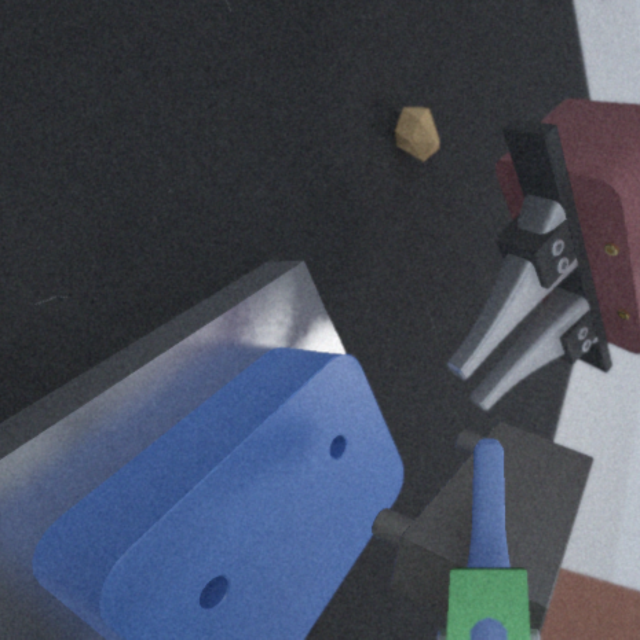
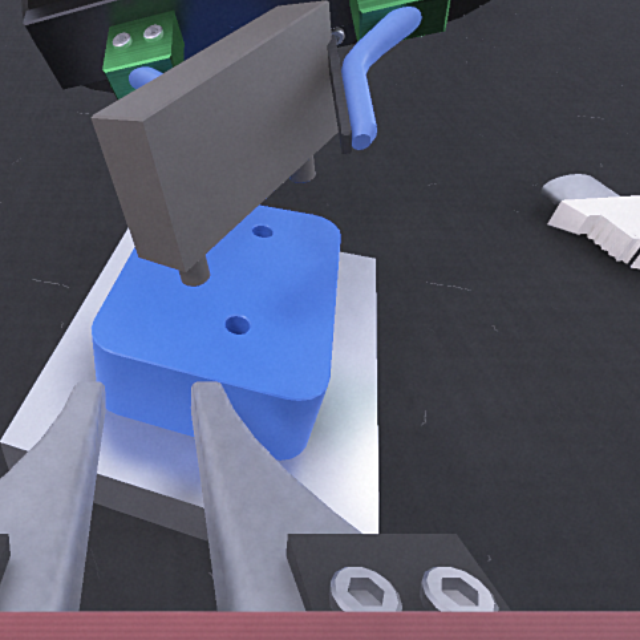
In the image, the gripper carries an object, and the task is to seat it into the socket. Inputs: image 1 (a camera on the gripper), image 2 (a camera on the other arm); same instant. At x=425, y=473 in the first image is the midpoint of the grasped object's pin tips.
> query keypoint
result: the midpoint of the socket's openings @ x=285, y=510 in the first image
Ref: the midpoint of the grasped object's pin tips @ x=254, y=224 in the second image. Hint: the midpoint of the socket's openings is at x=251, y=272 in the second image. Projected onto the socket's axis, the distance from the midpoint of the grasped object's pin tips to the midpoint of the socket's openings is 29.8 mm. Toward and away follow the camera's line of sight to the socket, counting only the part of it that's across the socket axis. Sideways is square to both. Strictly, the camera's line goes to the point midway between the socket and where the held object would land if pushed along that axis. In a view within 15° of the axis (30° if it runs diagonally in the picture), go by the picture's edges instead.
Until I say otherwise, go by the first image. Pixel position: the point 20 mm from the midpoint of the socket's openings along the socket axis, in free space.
x=347, y=530
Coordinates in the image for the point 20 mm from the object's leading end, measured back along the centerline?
x=499, y=505
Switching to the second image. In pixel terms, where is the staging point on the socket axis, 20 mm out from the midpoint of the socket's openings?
x=261, y=214
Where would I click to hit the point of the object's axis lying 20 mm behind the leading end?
x=238, y=139
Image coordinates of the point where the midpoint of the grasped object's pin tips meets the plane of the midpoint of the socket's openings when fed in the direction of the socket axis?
x=238, y=319
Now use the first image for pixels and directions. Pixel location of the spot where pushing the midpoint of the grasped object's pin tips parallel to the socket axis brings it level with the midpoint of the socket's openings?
x=334, y=452
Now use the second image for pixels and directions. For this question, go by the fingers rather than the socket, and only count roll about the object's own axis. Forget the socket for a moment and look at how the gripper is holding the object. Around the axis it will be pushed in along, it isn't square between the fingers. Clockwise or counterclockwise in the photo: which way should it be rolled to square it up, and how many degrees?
counterclockwise, 32 degrees
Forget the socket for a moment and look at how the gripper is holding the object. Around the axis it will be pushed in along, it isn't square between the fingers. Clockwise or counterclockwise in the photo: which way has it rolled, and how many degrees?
clockwise, 32 degrees
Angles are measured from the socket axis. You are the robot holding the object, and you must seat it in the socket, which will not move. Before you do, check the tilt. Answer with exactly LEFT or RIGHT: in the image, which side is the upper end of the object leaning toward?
LEFT
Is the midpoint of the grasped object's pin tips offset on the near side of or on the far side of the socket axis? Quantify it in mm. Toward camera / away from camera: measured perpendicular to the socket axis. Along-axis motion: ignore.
19.0 mm to the near side
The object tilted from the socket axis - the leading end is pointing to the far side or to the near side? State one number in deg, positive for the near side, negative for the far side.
2
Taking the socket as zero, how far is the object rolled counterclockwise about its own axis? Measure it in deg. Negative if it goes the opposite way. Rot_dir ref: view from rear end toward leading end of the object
-24
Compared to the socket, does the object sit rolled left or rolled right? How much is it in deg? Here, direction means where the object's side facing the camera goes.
24° left
